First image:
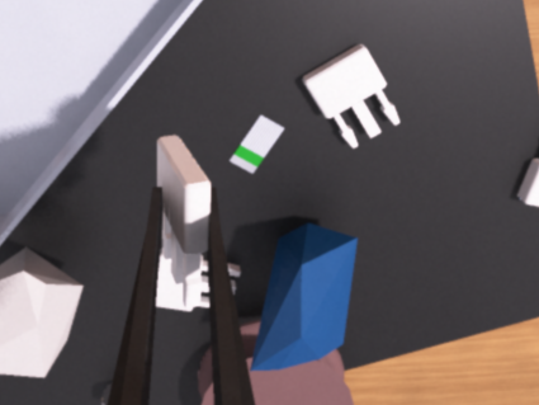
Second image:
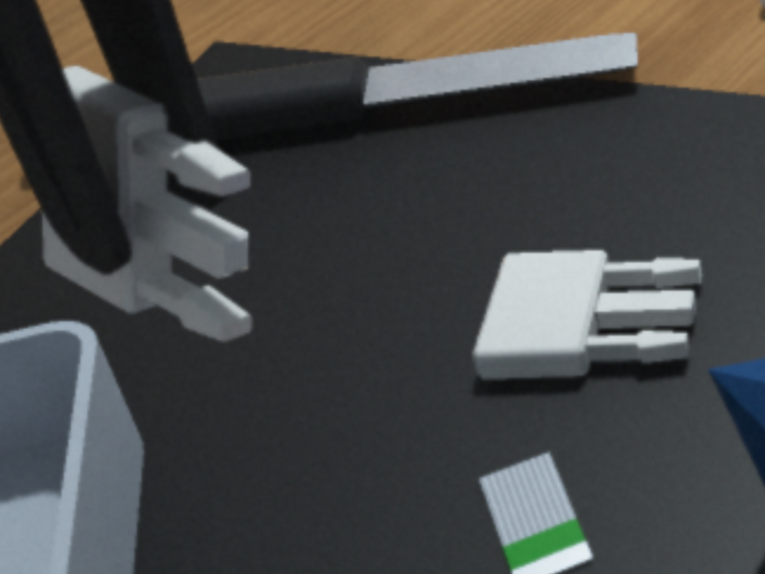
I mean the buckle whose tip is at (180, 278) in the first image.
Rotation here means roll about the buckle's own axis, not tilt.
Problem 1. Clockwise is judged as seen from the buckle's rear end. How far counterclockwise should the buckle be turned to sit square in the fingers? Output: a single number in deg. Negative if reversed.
-18
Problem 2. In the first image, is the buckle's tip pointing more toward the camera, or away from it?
away
